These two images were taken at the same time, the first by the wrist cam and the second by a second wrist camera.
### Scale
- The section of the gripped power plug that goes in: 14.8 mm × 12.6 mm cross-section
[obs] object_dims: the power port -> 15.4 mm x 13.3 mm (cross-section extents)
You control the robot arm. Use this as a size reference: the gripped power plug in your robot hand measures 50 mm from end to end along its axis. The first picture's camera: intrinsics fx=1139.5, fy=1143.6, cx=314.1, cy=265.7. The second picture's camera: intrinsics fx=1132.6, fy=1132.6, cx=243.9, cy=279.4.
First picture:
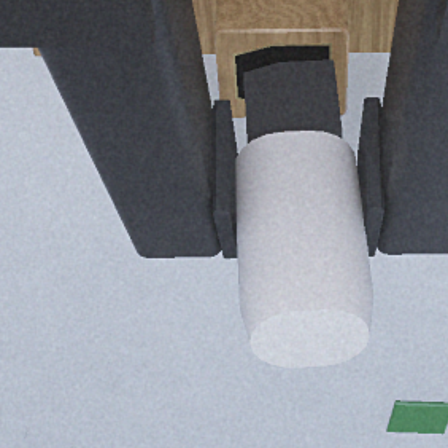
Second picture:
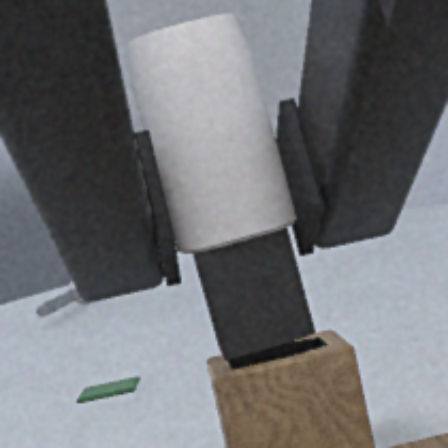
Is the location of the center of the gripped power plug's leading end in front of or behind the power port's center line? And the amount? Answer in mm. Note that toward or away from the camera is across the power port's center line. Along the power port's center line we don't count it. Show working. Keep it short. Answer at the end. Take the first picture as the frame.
The first picture: tip at (289, 89), power port at (282, 76)
The second picture: tip at (267, 342), power port at (276, 352)
Let g be the gap along the axis, d the offset away from the first picture's camera, and s the offset to the right in the first picture
s ≈ 1.0 mm
In the first picture it looks 2.1 mm out along the axis: 0.68 g + 0.74 d = 2.1
In the second picture it looks 1.8 mm out along the axis: 0.98 g + 0.18 d - 0.01 s = 1.8
Solving: g = 1.6 mm, d = 1.4 mm
Final answer: 1.4 mm behind
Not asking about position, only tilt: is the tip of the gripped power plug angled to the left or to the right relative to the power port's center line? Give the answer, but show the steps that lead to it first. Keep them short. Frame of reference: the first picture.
Tip at (289, 89)
50 mm back along its center line: (309, 337)
If it were straight, that would be at (291, 337)
The difference has a component of 18.7 px to the right
At about 7.14 px/mm, that's 18.7 / 7.14 = 2.6 mm
Its rear end leans asin(2.6 / 50) = 3° that way, so its tip points to the left
Final answer: Left
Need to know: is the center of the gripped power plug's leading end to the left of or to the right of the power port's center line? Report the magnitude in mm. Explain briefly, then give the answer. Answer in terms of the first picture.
Tip at (289, 89), power port at (282, 76)
Gap along the axis ≈ 1.6 mm
Pushed straight in, it lands at (289, 82)
Its miss has a component of 6.2 px to the right
Scale that way ≈ 5.98 px/mm
Offset = 6.2 / 5.98 = 1.0 mm
Final answer: 1.0 mm right
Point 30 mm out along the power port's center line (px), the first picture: (283, 213)
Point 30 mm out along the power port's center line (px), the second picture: (235, 164)
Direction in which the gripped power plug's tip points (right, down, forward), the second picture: [0.26, 0.96, 0.11]
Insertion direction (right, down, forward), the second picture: [0.21, 0.97, 0.11]
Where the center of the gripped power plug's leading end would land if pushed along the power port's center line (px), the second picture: (269, 352)
